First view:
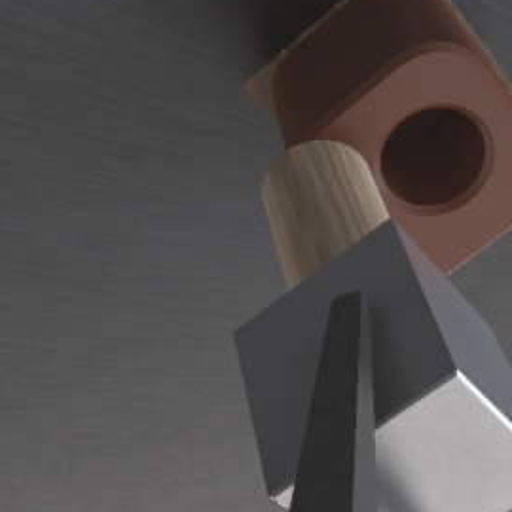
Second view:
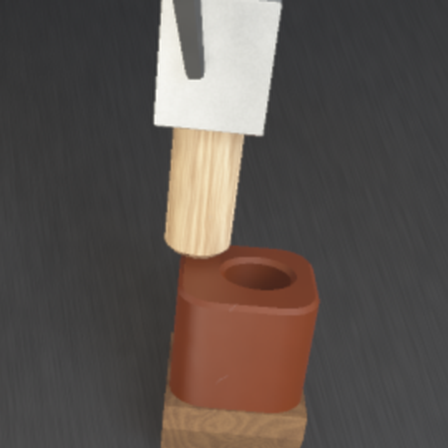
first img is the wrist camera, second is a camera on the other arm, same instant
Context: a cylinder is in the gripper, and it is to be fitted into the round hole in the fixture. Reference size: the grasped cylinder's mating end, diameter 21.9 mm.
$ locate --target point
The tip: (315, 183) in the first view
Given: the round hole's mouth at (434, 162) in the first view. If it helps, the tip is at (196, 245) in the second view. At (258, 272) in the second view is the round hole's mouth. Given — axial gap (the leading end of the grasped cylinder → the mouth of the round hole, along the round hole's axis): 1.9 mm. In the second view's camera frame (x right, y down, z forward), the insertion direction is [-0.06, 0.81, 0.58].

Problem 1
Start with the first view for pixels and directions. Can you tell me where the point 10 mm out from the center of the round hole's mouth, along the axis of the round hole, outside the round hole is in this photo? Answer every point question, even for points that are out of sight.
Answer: (446, 186)
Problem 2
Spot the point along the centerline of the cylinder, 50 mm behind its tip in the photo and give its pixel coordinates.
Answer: (373, 347)
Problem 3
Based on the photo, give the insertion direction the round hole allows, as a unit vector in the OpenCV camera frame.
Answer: [-0.21, -0.65, 0.73]
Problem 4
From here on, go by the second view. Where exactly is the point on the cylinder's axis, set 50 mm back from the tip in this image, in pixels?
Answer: (212, 95)
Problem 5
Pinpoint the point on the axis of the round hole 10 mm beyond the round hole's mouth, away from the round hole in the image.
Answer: (262, 244)
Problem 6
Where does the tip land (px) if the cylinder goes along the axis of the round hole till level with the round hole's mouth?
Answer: (196, 250)
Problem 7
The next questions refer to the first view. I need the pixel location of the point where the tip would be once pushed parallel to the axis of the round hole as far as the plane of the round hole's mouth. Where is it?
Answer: (314, 179)
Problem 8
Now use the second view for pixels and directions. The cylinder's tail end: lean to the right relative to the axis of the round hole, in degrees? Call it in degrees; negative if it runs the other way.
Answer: 1
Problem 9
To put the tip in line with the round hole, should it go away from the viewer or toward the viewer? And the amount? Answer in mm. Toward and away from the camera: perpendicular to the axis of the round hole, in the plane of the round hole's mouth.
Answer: Toward, 13 mm
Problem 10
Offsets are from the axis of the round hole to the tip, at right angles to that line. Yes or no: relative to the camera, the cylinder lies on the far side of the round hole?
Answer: Yes
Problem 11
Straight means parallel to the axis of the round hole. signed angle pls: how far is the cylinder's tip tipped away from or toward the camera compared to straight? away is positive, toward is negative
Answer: +4°
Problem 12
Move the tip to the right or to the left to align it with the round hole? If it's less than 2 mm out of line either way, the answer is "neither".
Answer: Right
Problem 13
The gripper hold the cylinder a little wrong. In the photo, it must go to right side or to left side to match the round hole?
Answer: Right side
